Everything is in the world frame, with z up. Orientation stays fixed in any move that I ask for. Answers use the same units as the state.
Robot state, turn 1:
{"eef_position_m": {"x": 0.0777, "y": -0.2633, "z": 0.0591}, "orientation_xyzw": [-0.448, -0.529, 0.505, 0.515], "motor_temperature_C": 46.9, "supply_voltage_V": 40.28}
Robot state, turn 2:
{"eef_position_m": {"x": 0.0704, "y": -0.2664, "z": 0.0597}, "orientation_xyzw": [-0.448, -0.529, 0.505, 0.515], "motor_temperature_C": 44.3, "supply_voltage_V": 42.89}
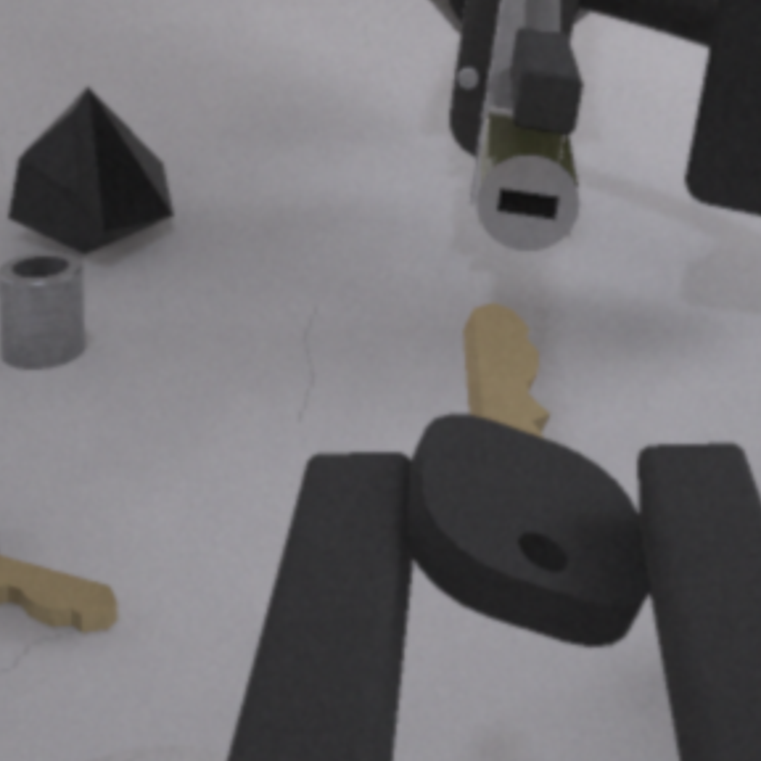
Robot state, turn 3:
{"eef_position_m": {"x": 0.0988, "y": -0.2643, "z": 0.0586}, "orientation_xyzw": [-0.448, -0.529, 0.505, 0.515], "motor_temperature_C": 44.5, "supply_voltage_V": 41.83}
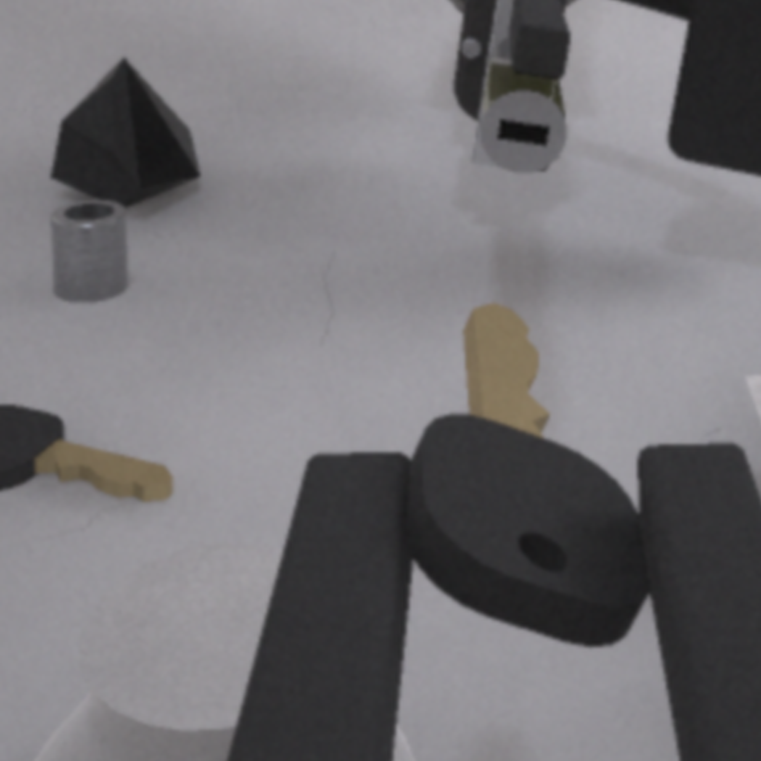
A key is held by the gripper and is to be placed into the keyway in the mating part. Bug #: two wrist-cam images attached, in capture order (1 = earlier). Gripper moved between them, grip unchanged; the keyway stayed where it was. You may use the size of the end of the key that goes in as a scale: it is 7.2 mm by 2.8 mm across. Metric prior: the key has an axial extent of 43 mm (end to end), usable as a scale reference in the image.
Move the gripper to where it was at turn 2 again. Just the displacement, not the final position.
{"x": -0.0284, "y": -0.0021, "z": 0.0011}
